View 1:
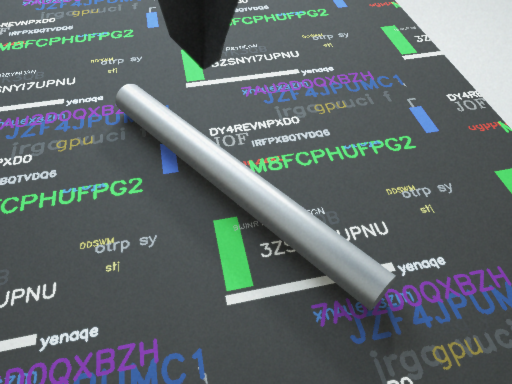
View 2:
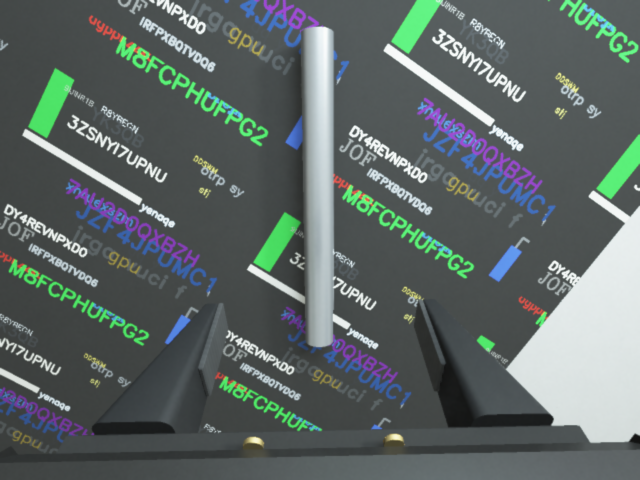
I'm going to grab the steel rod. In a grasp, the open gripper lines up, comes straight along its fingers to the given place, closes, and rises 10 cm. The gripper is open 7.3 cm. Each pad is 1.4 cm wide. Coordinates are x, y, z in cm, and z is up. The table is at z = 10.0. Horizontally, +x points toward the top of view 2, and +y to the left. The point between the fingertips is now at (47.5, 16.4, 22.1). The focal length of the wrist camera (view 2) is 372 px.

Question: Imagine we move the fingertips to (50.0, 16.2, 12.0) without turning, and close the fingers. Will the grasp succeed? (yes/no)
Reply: no
